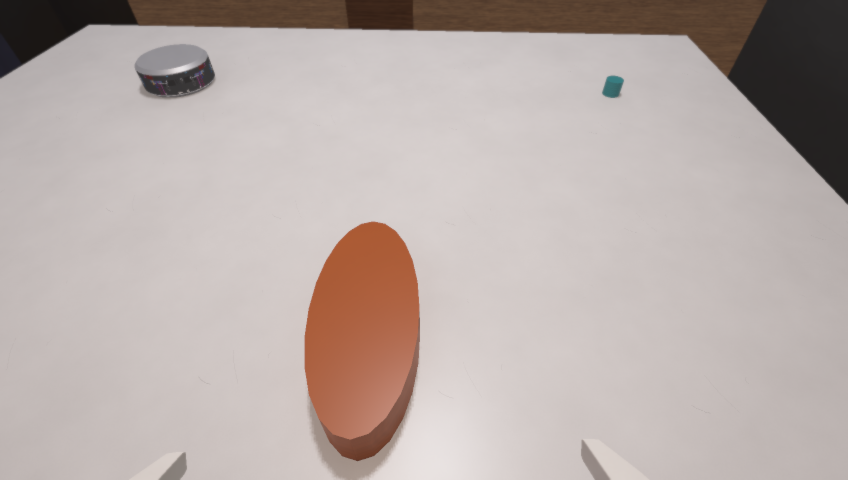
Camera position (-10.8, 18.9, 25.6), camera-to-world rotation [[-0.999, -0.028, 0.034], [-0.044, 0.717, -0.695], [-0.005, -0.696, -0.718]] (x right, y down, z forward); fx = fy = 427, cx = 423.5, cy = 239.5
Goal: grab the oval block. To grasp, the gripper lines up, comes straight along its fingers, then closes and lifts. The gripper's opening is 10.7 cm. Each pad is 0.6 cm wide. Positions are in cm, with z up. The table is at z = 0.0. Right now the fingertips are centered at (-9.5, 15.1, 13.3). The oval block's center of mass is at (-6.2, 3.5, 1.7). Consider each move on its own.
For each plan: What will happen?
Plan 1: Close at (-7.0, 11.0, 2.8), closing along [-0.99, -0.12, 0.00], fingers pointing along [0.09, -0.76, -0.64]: It slips out as the fingers close.
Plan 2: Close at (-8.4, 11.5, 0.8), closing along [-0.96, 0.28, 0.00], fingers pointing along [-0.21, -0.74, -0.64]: A finger catches its edge, and pushes it aside.
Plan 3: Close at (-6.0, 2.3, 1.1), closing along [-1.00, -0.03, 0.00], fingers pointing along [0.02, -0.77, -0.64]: It's held firmly, and lifts cleanly.
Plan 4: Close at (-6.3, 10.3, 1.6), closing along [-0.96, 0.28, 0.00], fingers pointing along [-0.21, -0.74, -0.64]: It slips out as the fingers close.
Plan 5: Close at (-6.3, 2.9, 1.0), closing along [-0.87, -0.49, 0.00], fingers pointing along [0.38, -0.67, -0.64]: It's held firmly, and lifts cleanly.
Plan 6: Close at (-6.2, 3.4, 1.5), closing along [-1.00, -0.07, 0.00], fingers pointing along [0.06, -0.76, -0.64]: It's held firmly, and lifts cleanly.
